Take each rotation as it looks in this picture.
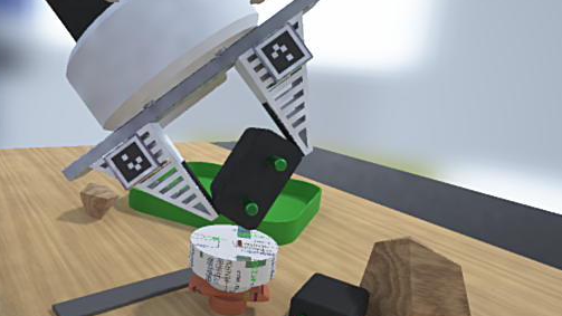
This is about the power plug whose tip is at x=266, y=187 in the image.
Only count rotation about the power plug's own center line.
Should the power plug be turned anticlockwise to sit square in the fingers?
no
